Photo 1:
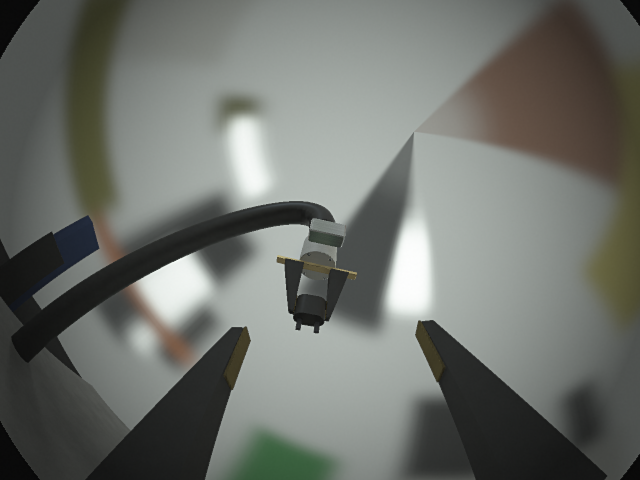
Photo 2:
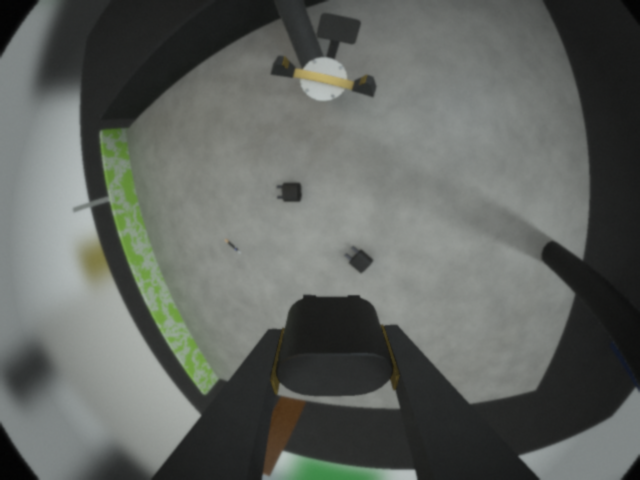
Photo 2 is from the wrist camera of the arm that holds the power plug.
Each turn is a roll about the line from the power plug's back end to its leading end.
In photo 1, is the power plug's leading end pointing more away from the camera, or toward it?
toward
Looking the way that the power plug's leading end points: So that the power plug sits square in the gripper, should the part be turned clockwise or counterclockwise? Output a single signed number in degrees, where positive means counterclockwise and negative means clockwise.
3
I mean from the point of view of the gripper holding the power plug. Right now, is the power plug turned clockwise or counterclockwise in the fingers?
clockwise
